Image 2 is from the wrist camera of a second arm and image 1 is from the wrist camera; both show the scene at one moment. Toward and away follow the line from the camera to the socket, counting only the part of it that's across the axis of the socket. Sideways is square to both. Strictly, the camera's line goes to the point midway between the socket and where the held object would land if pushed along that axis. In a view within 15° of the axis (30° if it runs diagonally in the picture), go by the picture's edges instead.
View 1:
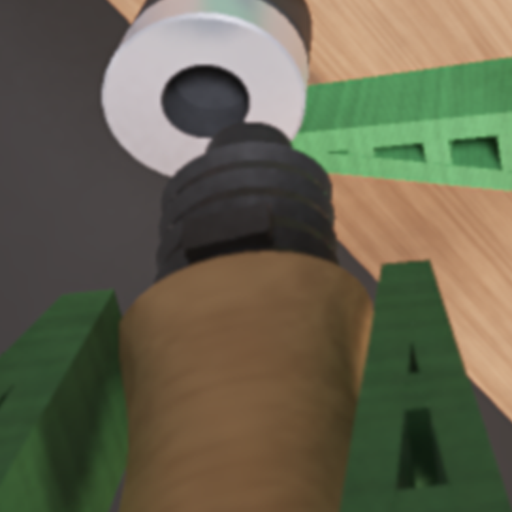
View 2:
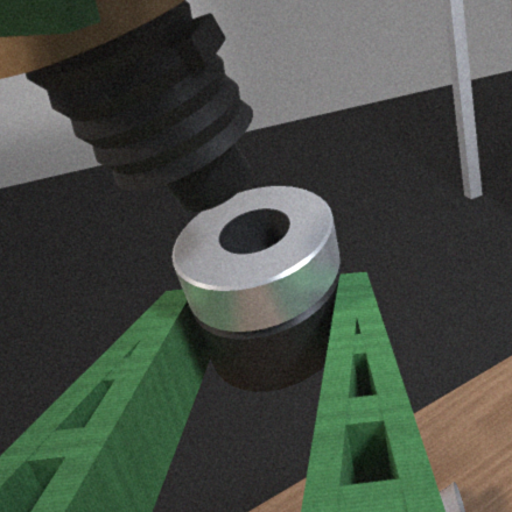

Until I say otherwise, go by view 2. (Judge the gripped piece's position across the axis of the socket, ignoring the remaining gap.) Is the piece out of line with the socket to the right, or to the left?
left
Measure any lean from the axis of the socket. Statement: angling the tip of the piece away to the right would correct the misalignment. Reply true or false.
false
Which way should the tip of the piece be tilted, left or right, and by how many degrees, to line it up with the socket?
Left, 14.9 degrees
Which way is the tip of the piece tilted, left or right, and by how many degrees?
Right, 14.9 degrees
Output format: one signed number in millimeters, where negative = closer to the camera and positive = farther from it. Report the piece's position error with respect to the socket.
-6
